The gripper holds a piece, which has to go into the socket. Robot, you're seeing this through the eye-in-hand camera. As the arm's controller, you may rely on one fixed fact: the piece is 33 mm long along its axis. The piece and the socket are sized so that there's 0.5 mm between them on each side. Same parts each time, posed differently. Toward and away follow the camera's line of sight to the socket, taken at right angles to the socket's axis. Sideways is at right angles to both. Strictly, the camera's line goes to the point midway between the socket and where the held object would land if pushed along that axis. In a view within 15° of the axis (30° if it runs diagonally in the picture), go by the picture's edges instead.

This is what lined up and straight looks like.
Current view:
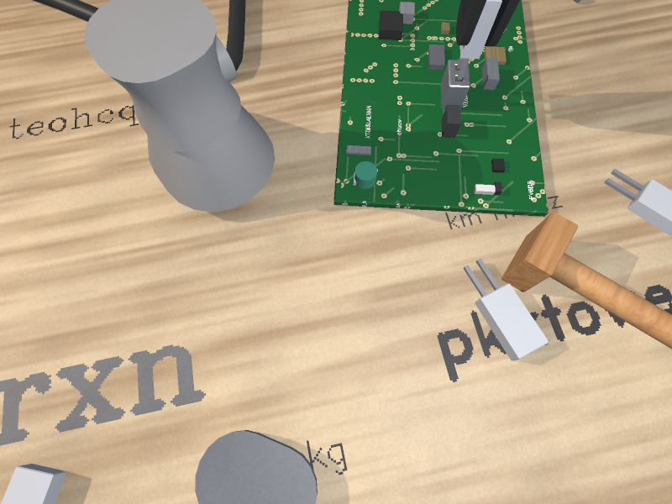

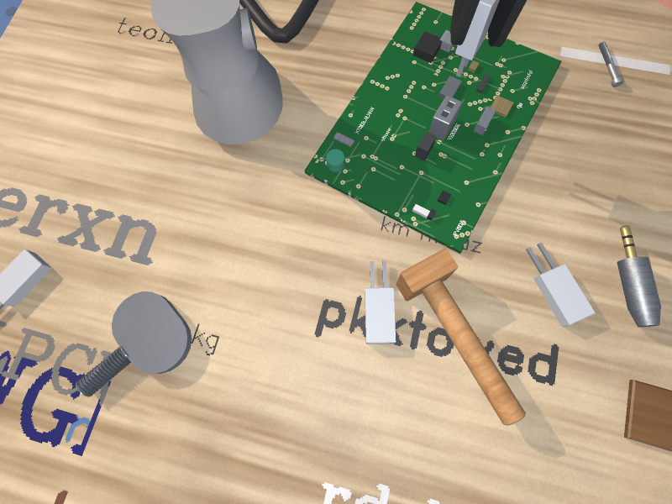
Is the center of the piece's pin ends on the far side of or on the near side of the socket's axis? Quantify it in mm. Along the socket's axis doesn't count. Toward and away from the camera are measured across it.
Far side, 0.4 mm
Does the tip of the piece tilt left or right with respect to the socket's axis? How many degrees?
0.0°
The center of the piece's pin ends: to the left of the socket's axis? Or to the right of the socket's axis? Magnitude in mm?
0.0 mm
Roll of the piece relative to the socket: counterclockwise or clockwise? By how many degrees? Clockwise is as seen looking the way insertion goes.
0.0°
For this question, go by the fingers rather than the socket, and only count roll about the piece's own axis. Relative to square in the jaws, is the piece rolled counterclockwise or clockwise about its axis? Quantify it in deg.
Clockwise, 26.8°
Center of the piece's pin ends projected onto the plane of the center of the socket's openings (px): (448, 108)

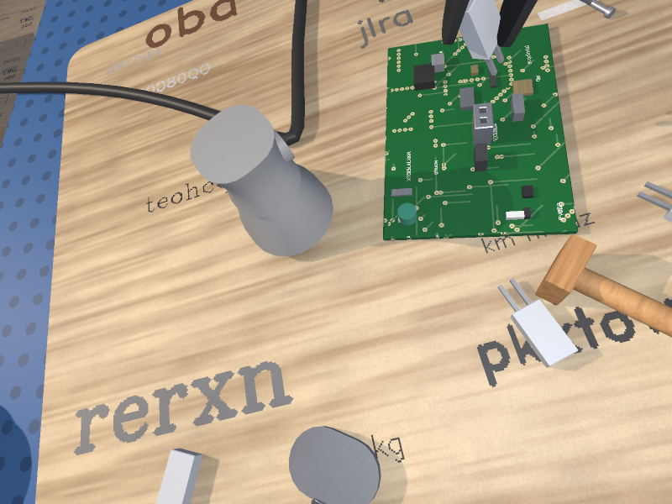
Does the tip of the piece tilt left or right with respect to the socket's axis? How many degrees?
Right, 19.7°
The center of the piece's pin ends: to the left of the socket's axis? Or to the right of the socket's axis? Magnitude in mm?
Right, 3.1 mm
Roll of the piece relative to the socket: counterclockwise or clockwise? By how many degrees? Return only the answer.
Clockwise, 31.2°
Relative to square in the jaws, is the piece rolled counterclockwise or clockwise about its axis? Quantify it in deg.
Clockwise, 30.8°
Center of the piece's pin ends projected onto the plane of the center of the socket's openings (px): (491, 114)

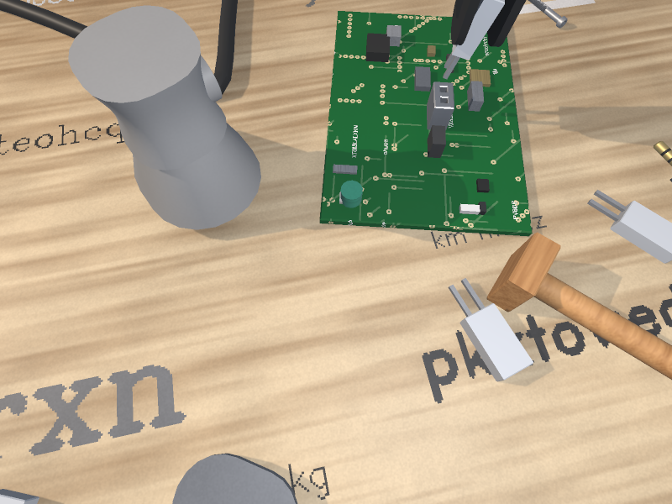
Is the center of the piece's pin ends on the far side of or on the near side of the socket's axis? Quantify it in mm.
Far side, 5.0 mm
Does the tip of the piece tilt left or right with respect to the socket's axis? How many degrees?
Left, 11.0°
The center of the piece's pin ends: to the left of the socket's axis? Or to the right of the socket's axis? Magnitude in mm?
Left, 2.0 mm
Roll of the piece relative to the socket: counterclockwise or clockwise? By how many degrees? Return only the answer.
Clockwise, 6.6°
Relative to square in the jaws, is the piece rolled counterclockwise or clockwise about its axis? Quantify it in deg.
Clockwise, 6.6°
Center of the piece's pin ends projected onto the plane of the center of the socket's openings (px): (442, 83)

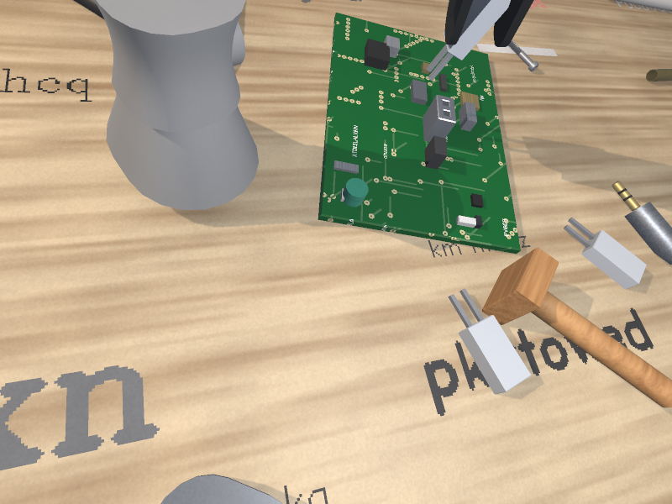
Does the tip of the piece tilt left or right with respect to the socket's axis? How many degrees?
Left, 10.9°
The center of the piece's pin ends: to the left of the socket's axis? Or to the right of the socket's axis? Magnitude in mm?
Left, 11.8 mm
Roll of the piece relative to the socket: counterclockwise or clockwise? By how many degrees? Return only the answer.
0.0°
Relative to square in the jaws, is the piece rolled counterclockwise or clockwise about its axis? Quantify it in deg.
Counterclockwise, 3.9°
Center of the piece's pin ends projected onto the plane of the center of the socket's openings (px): (418, 93)
